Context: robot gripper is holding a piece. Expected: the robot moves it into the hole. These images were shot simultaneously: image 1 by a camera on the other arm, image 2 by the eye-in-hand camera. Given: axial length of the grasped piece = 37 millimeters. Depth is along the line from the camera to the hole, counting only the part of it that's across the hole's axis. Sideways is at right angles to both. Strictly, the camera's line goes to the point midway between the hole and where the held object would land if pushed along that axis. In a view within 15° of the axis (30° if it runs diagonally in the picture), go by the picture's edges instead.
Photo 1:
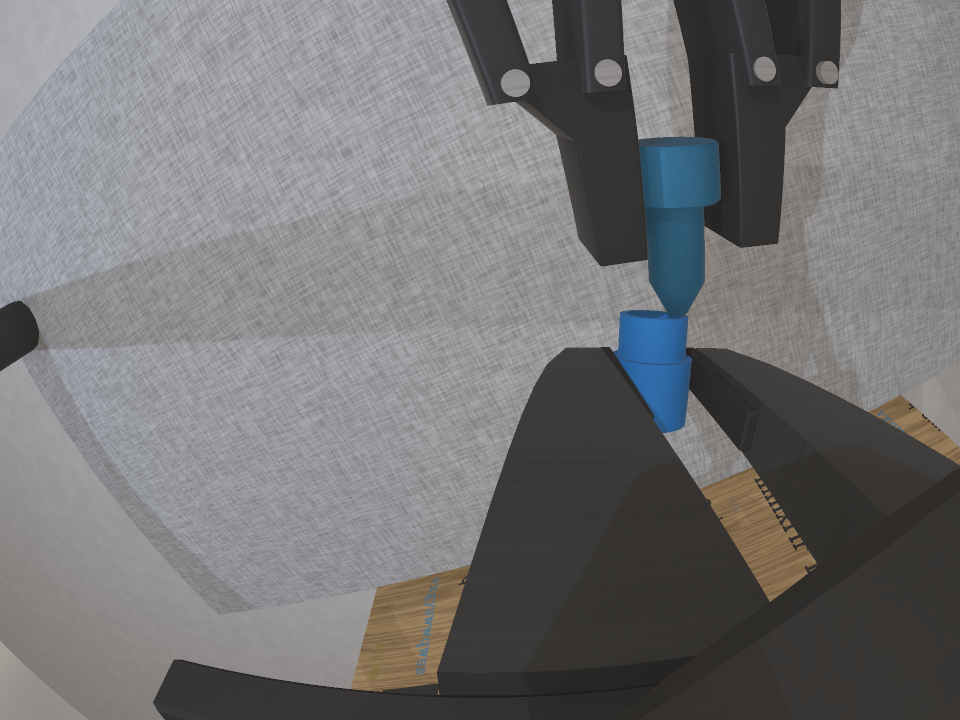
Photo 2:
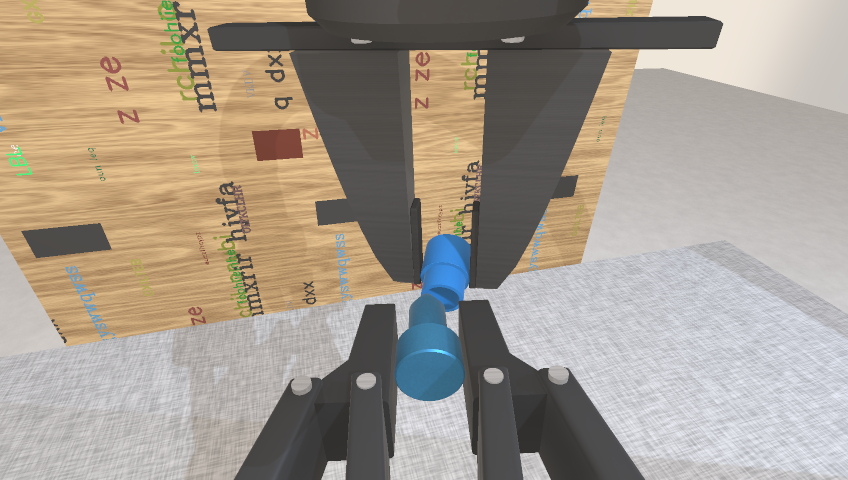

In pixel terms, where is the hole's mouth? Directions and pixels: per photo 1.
[654, 314]
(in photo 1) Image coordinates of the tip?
[677, 311]
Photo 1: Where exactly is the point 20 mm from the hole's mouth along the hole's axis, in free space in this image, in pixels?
[657, 222]
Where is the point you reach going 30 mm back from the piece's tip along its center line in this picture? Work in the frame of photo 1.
[672, 174]
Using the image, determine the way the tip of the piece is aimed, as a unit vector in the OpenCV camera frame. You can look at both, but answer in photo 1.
[0.17, 0.87, 0.47]
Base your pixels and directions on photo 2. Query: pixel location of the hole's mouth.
[441, 298]
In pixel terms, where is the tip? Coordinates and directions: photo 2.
[426, 298]
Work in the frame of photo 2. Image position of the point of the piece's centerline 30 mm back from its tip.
[429, 359]
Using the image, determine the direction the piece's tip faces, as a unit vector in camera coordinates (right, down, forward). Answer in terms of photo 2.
[-0.02, -0.46, 0.89]
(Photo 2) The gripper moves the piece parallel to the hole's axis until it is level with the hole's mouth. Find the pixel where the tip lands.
[427, 296]
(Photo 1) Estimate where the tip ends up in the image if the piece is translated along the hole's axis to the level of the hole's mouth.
[677, 315]
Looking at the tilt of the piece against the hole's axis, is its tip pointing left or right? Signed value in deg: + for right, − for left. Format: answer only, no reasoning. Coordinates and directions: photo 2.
-8
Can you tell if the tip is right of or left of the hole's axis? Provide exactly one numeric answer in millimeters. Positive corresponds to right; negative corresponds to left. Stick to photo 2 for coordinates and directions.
-5
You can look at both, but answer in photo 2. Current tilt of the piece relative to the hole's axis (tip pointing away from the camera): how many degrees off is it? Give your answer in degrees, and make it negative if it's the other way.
17
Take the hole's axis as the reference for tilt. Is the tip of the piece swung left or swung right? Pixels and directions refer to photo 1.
It's swung right.
